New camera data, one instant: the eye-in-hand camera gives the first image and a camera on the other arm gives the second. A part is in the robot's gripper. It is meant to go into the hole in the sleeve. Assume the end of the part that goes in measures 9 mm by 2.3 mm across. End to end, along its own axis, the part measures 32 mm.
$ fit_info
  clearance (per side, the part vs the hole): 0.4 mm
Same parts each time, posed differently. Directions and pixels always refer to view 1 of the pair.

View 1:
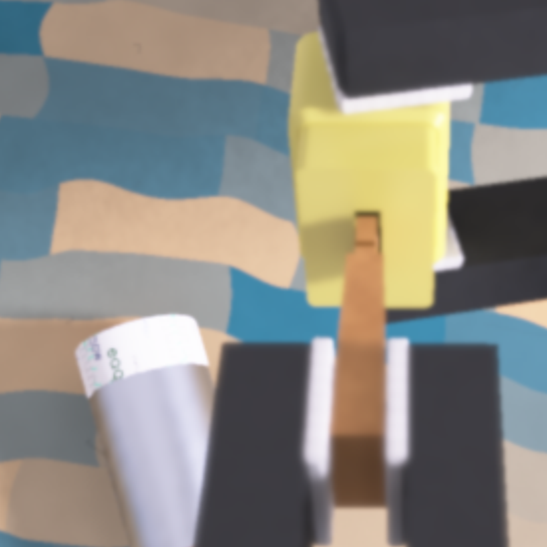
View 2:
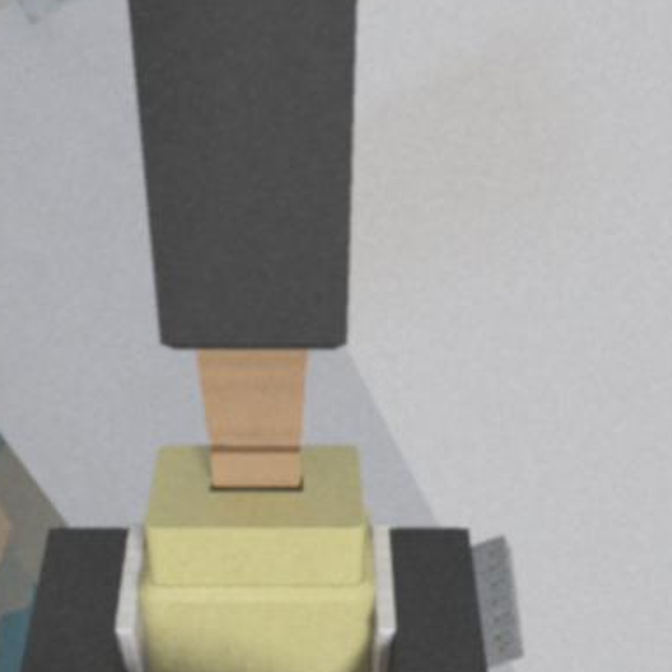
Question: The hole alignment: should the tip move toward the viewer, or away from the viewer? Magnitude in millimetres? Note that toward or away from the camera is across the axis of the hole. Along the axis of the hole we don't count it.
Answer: 0.1 mm away
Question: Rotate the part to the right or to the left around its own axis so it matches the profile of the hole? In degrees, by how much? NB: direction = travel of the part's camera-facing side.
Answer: 0 degrees
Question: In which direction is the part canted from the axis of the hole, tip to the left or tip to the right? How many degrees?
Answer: 0 degrees
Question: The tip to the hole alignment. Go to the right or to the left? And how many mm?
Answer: 0.1 mm right
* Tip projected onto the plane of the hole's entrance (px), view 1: (367, 241)
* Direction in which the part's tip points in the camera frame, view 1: [0.01, -0.77, 0.63]

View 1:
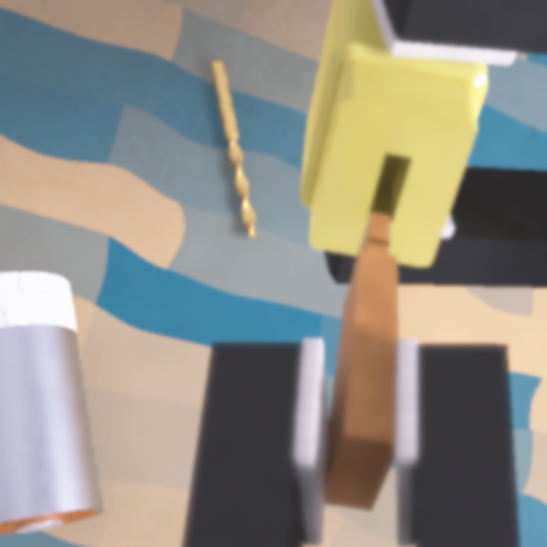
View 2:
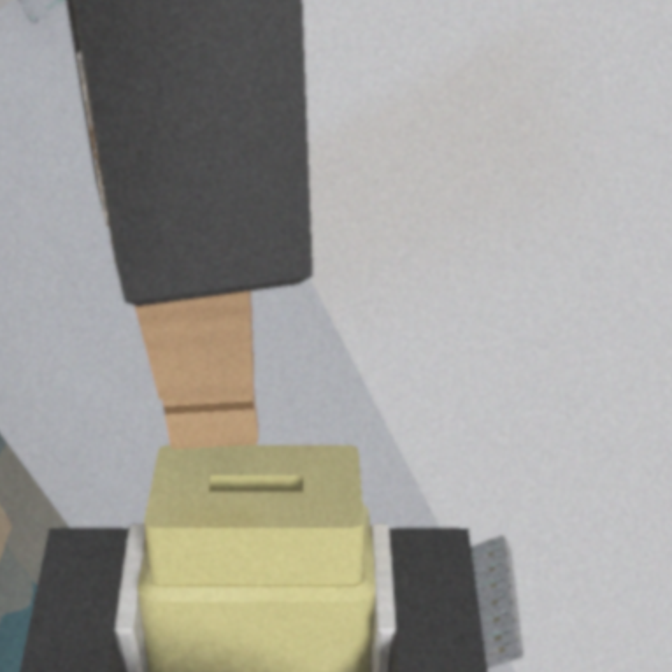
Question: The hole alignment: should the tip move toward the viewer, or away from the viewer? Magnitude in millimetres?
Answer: 3.8 mm toward
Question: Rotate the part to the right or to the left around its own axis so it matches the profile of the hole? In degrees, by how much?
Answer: 1 degree left
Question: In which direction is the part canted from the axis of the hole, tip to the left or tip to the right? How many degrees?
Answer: 1 degree right
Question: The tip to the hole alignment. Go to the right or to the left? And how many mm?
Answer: 1.9 mm right
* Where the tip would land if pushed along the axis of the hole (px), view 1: (372, 213)
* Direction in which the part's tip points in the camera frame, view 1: [0.02, -0.79, 0.61]

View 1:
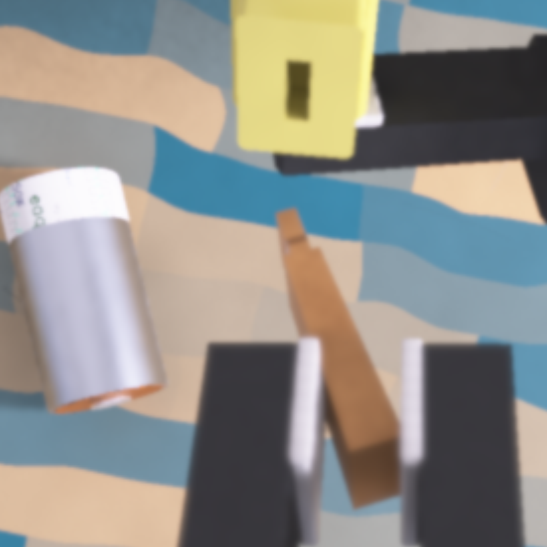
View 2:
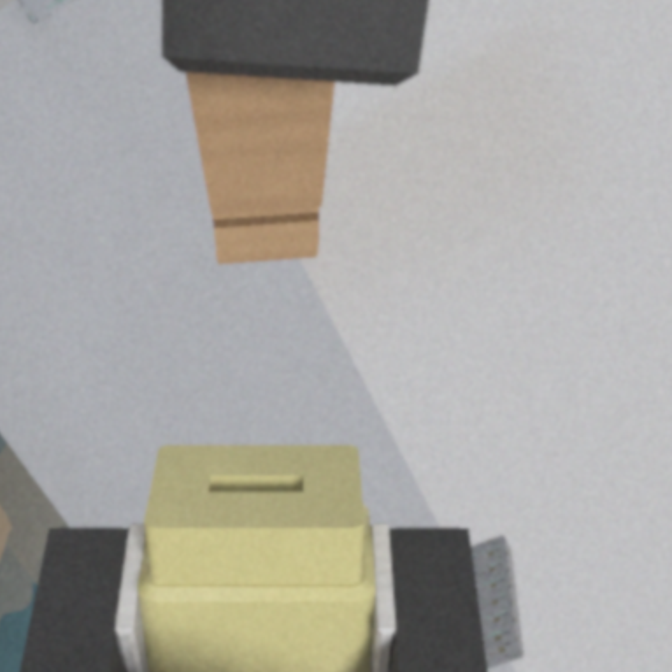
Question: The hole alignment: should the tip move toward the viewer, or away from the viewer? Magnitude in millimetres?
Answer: 1.7 mm away
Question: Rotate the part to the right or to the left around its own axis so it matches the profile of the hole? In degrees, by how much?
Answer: 6 degrees right
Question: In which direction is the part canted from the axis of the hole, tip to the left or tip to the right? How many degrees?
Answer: 20 degrees left
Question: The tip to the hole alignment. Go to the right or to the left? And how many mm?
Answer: 0.5 mm left
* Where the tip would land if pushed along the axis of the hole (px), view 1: (302, 81)
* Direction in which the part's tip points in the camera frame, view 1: [-0.33, -0.80, 0.50]

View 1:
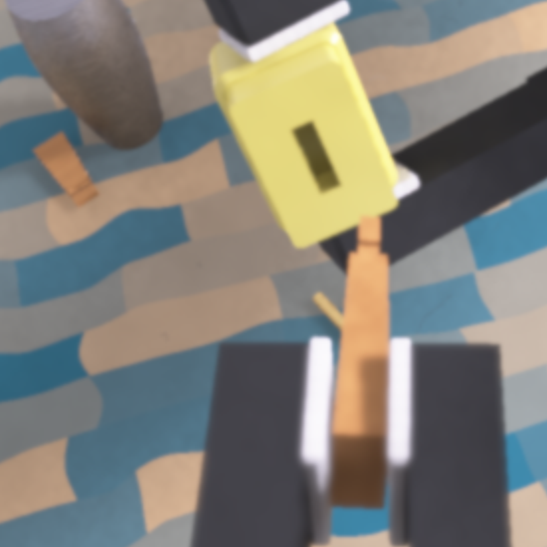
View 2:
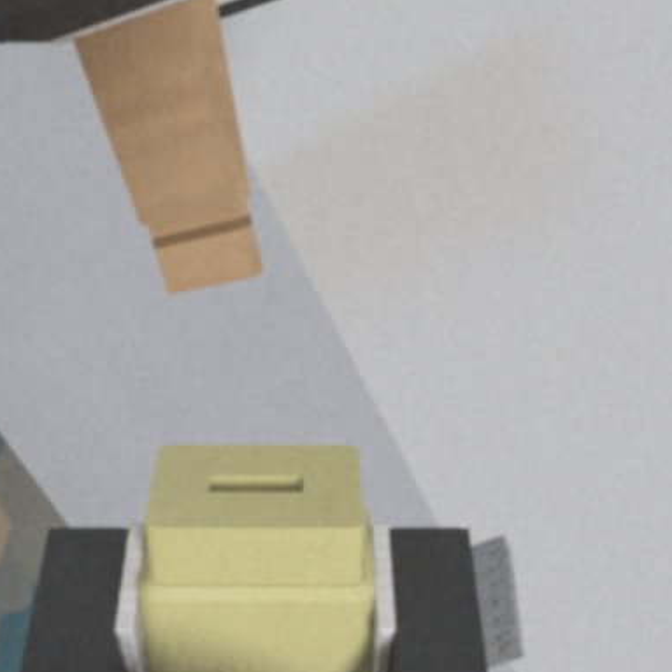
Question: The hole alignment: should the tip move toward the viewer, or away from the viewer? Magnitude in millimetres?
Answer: 2.7 mm toward
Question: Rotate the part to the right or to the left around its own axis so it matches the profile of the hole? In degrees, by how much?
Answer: 23 degrees left
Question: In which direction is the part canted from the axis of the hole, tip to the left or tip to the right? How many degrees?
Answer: 15 degrees right
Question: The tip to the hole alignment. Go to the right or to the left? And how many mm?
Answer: 2.5 mm left
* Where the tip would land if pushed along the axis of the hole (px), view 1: (340, 170)
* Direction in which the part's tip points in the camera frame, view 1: [0.01, -0.77, 0.63]
